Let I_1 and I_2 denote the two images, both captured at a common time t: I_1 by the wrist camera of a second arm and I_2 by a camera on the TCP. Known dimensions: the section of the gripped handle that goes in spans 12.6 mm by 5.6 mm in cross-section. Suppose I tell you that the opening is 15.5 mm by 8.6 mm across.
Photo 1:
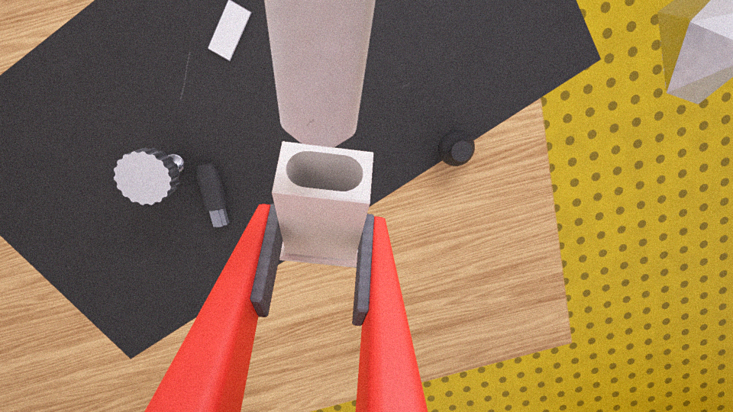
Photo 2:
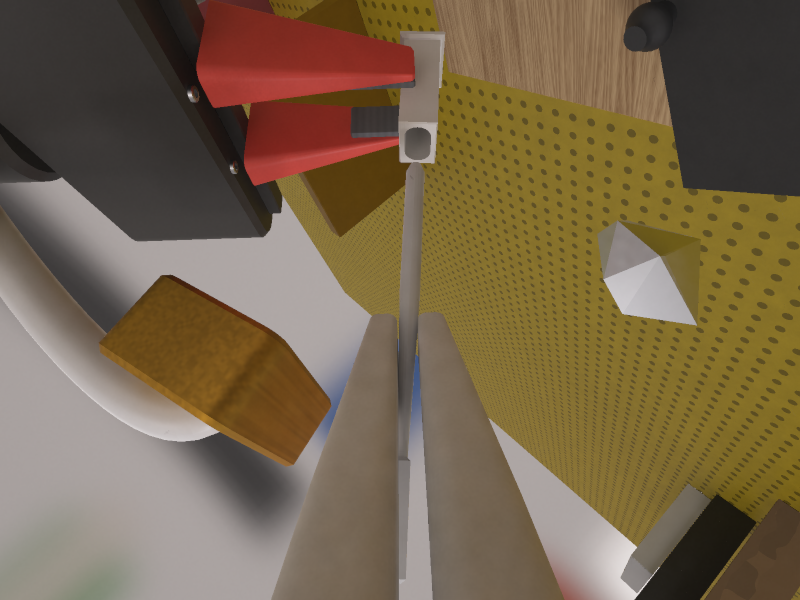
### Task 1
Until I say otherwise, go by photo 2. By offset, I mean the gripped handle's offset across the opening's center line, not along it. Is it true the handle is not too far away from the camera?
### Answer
Yes
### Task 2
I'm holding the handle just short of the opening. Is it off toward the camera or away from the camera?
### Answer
It's off toward the camera.
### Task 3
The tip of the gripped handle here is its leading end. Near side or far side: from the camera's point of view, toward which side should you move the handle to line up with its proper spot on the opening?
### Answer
Far side
